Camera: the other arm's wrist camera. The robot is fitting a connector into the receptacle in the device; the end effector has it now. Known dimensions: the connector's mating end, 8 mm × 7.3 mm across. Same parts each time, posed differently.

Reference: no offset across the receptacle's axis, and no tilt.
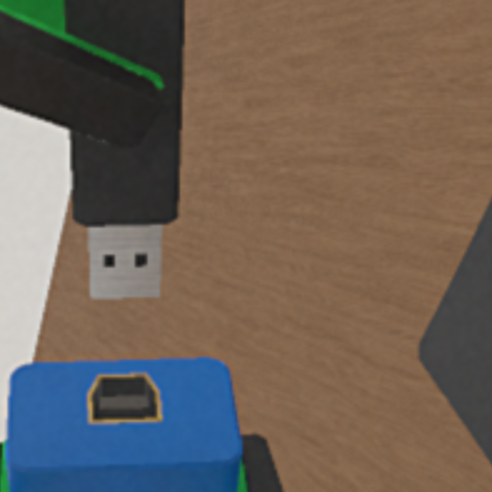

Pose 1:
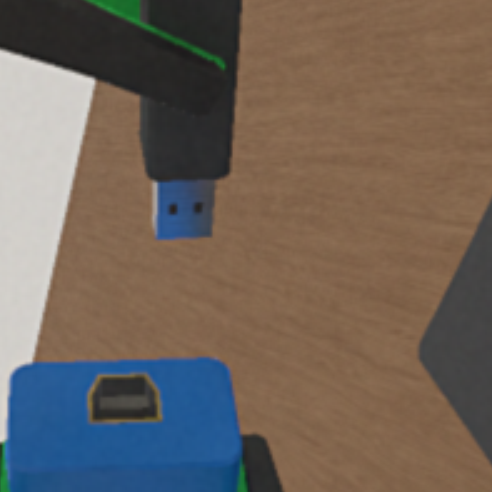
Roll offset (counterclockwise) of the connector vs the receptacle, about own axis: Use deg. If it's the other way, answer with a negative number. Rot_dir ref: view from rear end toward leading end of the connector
2

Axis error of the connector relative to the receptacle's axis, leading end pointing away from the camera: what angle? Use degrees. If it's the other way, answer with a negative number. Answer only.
3
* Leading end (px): [180, 223]

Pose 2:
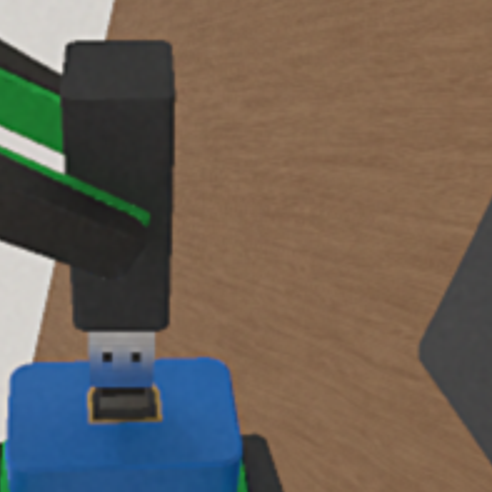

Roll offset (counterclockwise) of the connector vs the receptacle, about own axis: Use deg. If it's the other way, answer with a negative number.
-3

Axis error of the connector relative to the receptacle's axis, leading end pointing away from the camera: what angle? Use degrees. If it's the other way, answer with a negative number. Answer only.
2
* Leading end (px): [122, 367]
